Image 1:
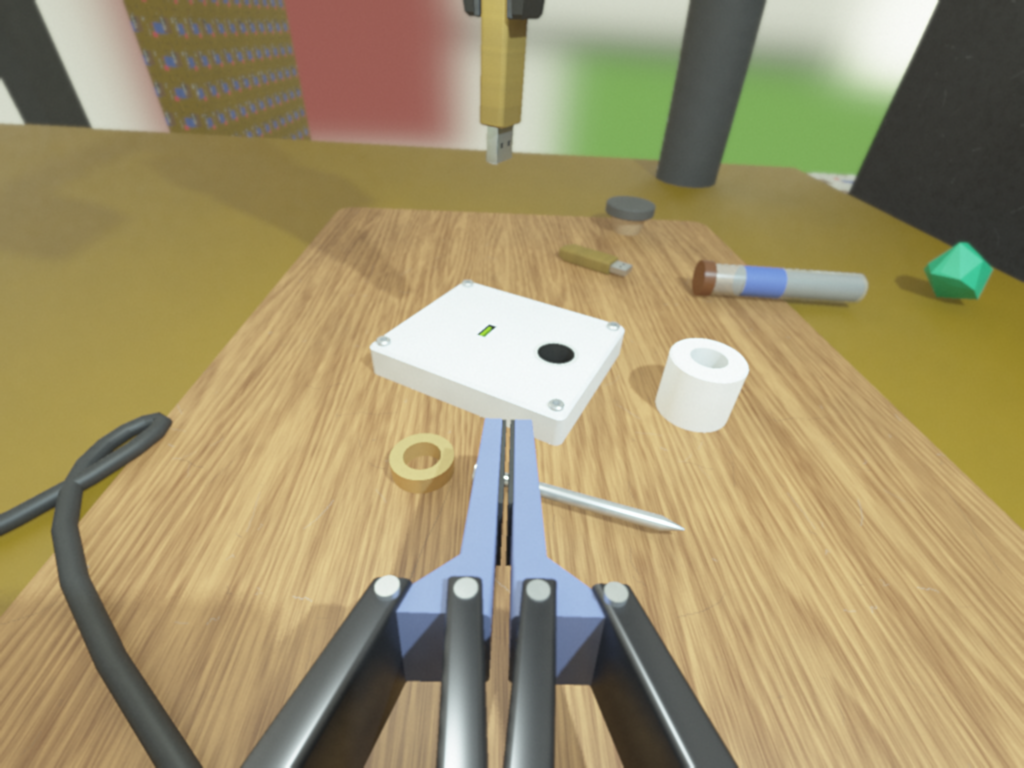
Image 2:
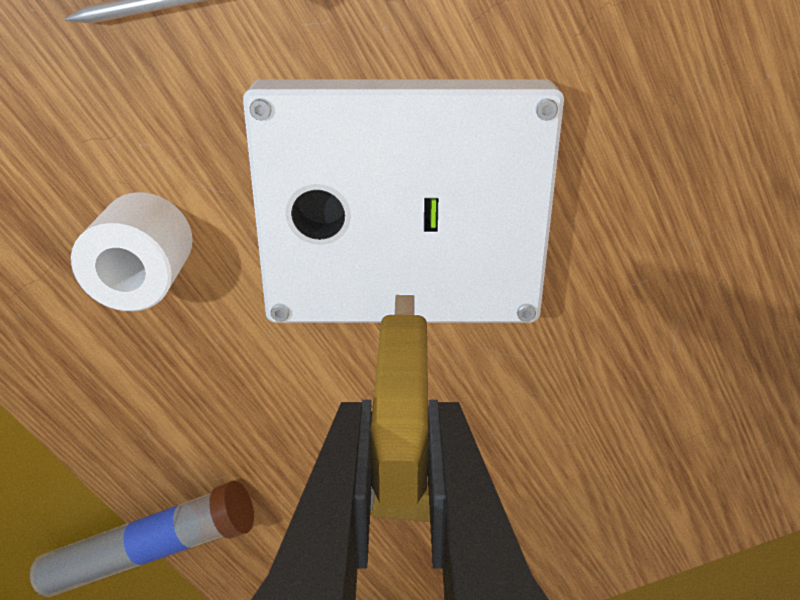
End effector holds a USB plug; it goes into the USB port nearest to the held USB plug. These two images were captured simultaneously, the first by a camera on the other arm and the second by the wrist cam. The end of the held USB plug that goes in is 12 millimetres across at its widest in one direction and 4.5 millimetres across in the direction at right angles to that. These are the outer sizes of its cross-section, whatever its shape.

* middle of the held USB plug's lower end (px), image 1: (499,160)
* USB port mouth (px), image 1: (486,330)
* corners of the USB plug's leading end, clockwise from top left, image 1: (485,162), (501,156), (512,158), (496,164)
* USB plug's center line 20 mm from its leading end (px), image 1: (501,97)
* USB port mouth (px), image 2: (431,215)
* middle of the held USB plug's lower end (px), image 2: (405,317)
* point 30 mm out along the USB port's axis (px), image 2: (434,254)
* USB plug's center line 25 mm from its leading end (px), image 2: (402,381)
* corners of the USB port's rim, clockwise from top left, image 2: (423,197), (438,197), (437,232), (423,232)
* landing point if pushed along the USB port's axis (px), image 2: (403,191)
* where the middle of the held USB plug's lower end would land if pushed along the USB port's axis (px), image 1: (494,343)

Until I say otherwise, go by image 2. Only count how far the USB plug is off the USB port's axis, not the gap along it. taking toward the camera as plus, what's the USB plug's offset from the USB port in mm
+8.9 mm

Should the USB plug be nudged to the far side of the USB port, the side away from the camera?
Yes

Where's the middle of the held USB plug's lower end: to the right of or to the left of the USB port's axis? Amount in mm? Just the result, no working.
8.6 mm left

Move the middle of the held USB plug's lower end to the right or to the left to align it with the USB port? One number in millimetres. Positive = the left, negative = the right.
-8.6

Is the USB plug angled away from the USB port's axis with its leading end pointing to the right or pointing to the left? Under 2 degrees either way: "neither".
neither

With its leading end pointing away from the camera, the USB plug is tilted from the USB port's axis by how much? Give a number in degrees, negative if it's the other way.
1
